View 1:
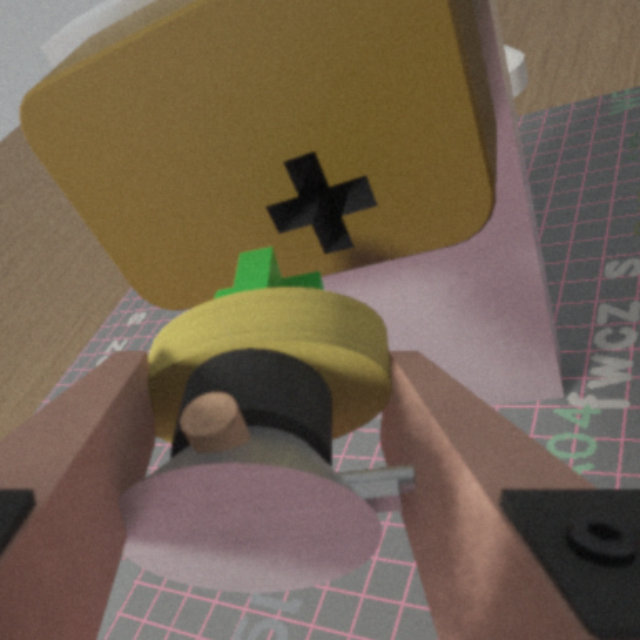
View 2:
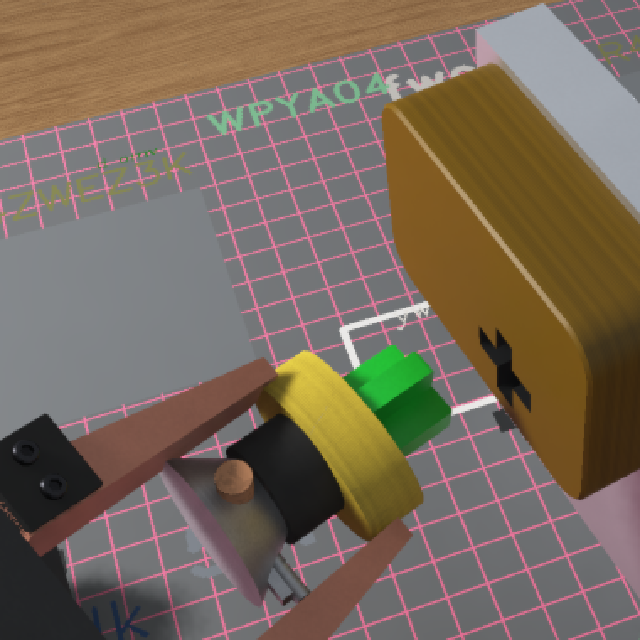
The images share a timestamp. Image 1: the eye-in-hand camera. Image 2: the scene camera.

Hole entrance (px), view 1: (320, 206)
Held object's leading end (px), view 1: (271, 293)
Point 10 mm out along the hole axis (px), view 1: (310, 235)
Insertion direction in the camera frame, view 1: [0.24, -0.75, 0.62]
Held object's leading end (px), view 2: (422, 383)
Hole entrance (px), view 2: (504, 368)
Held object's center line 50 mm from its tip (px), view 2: (233, 514)
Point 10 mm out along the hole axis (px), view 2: (464, 388)
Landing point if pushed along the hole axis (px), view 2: (480, 355)
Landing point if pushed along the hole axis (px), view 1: (288, 249)
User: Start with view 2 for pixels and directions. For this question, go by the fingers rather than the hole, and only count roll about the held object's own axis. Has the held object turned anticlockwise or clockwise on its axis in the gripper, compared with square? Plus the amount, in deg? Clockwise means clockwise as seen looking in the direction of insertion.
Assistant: Anticlockwise, 16°
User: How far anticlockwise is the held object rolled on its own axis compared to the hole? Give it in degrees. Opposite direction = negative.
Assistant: -10
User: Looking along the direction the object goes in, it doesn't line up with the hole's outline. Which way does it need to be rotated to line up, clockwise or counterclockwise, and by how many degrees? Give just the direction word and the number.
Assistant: counterclockwise 10
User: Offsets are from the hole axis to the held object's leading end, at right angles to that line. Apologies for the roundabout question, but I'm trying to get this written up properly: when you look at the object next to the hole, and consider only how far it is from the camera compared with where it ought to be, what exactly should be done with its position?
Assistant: Move it closer to the camera
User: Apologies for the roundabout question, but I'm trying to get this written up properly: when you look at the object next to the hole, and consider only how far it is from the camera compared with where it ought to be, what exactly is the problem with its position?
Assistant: It's too far from the camera
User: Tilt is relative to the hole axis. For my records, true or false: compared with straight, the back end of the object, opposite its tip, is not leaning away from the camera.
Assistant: True
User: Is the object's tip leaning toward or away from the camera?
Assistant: It's leaning away from the camera.
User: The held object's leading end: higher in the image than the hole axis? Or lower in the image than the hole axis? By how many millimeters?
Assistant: Higher, 4.8 mm
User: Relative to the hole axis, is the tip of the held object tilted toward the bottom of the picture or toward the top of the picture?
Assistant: Up
